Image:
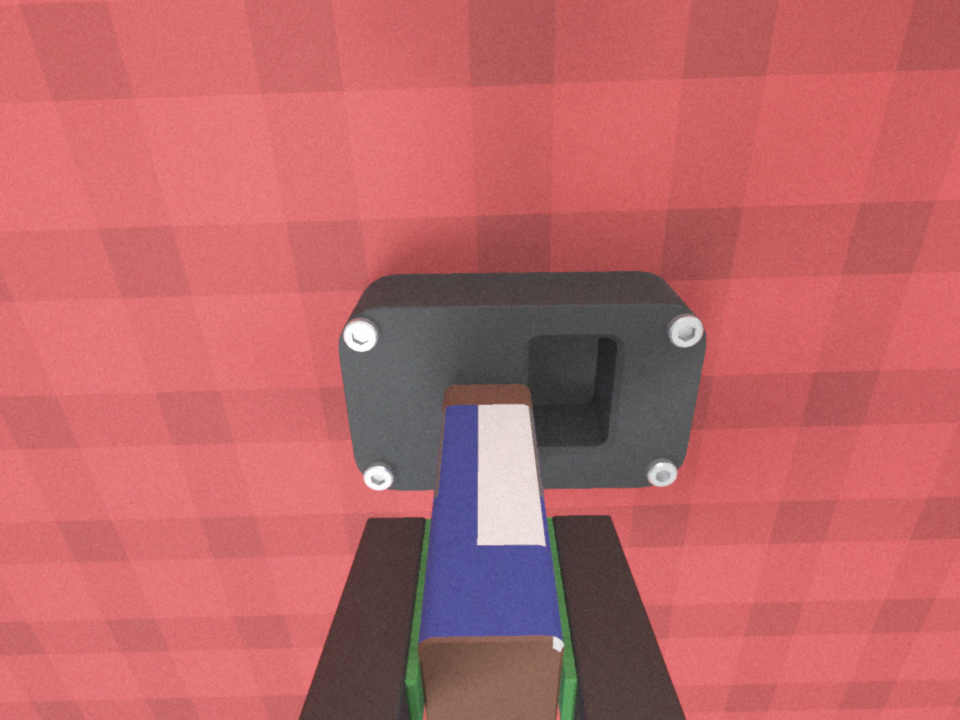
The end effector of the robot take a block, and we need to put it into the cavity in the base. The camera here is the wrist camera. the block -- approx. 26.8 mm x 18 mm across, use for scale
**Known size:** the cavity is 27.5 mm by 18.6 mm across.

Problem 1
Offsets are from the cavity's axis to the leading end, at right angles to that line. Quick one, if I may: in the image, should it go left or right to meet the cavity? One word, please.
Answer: right
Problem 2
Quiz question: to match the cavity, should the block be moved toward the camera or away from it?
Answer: Toward it
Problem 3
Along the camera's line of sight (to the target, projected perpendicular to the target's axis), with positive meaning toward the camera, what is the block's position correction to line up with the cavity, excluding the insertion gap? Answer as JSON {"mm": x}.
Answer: {"mm": 4.7}
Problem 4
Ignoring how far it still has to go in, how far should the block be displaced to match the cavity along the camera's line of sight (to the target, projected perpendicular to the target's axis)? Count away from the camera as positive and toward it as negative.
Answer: -4.7 mm
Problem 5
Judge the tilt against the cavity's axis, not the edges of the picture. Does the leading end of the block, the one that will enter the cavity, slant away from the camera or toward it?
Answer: toward
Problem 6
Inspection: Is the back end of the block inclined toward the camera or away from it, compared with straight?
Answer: The back end is inclined 4° away from the camera.
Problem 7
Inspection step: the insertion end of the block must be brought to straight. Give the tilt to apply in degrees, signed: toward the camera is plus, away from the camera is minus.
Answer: -4°
